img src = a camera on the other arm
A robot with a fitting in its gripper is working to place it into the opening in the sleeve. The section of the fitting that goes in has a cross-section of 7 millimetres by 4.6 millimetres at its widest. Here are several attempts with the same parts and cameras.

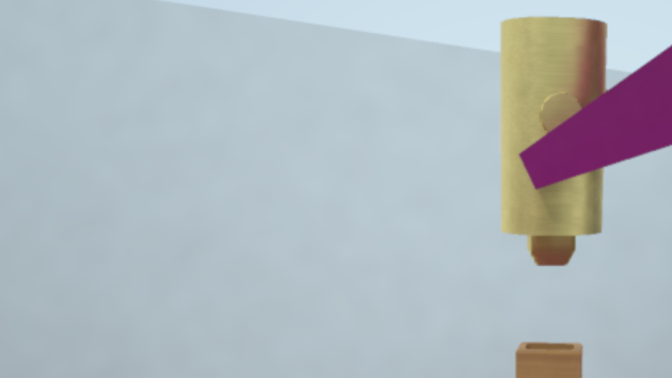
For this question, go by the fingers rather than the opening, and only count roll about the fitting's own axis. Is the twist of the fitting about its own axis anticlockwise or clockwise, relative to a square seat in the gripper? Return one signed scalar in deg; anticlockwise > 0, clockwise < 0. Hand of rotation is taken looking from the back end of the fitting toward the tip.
12.4

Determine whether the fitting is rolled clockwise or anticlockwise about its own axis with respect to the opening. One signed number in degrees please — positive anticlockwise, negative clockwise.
12.4

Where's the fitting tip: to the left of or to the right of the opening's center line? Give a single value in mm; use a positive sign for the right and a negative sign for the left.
0.0
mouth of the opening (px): [549, 346]

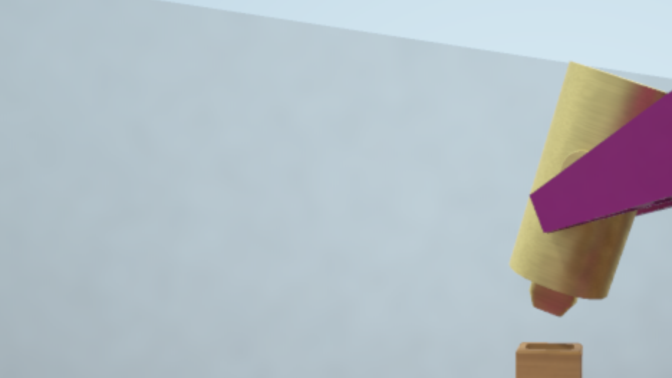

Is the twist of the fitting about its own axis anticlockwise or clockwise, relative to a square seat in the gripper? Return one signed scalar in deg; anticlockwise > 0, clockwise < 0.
1.2

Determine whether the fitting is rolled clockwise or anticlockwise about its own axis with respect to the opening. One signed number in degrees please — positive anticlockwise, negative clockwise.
-11.4

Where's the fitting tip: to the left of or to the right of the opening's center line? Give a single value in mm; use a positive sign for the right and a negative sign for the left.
-0.3
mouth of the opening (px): [549, 346]

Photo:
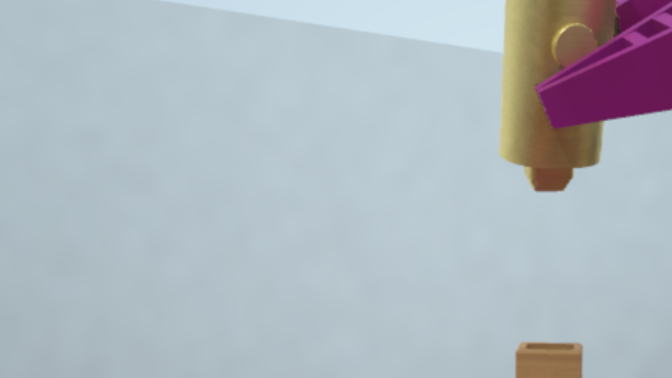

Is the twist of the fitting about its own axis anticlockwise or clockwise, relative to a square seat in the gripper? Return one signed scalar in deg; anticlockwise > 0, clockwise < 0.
9.0

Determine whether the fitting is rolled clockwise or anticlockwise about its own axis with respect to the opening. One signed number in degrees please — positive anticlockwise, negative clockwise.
21.2

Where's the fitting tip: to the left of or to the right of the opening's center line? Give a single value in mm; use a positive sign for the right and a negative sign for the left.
-0.7
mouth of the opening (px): [549, 346]

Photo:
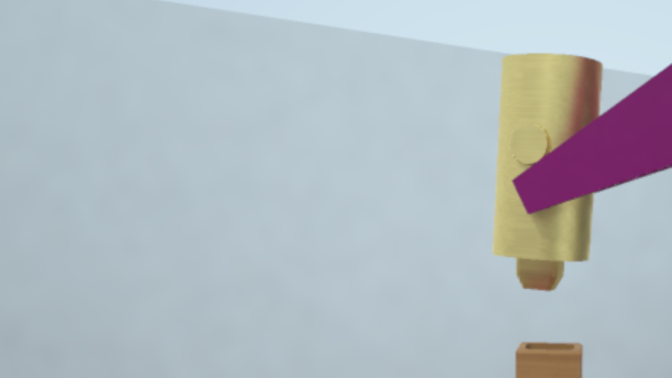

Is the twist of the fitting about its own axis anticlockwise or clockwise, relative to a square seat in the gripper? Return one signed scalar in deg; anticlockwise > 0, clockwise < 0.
-17.1

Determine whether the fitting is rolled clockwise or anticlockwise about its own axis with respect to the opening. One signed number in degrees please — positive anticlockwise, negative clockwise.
-17.1

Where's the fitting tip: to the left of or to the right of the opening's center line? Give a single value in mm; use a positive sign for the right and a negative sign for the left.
-1.8
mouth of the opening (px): [549, 346]

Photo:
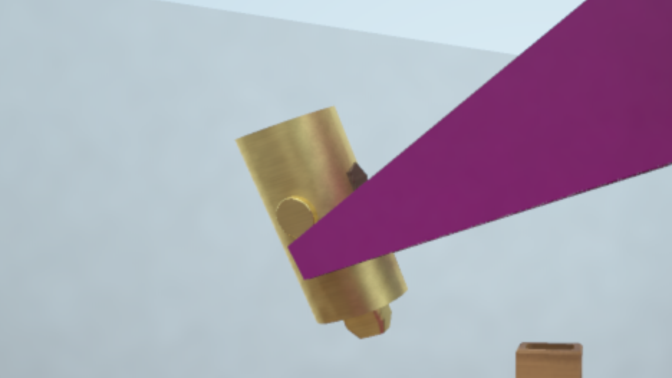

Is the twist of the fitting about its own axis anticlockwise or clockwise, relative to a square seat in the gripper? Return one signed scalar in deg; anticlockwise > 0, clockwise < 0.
-13.0

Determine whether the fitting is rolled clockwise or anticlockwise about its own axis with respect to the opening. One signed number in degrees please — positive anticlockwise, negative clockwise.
-11.5

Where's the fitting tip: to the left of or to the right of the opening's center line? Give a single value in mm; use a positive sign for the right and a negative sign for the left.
-27.3
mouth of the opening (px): [549, 346]

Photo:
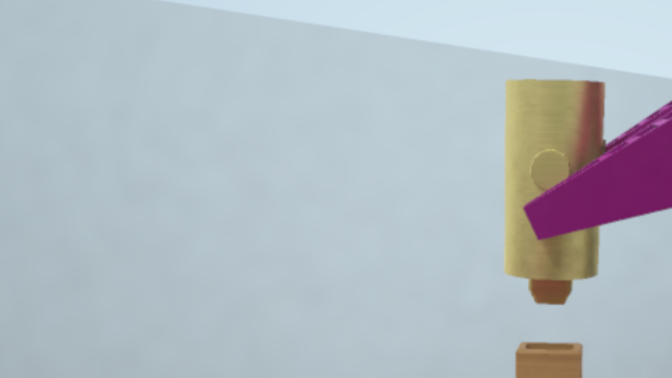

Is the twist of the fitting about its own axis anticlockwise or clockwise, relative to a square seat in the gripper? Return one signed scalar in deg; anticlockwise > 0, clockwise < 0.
-1.5

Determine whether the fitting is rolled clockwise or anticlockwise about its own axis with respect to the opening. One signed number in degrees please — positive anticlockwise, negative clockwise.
-0.5

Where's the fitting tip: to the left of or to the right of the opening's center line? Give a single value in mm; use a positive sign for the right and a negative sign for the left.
0.0
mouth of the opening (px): [549, 346]

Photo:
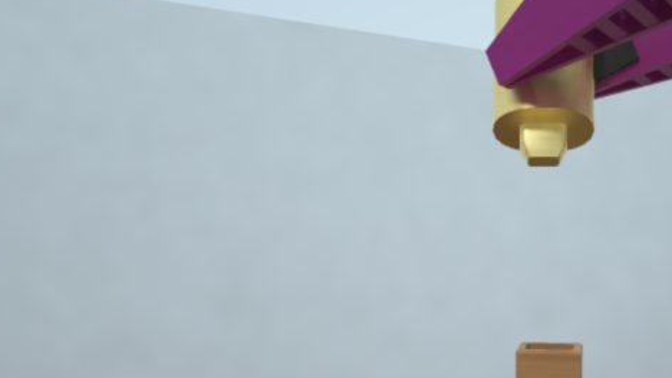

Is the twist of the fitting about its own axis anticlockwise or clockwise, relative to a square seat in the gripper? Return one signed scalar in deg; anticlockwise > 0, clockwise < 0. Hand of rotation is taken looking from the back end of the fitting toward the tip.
23.5

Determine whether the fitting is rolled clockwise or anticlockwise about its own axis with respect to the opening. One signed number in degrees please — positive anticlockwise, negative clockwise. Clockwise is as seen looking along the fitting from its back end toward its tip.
2.8

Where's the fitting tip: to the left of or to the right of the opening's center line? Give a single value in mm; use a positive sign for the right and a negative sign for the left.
-1.3
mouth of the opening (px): [549, 346]
